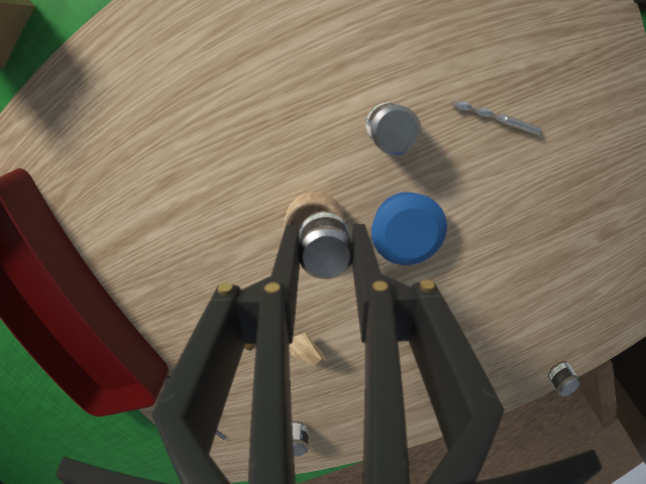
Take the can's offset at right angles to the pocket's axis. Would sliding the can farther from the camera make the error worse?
No

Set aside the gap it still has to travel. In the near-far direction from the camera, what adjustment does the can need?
Move it farther from the camera.

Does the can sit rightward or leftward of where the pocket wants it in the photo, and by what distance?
Rightward, 4.9 mm

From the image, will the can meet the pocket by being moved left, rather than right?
Yes

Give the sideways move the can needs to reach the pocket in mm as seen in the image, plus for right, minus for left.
-4.9 mm
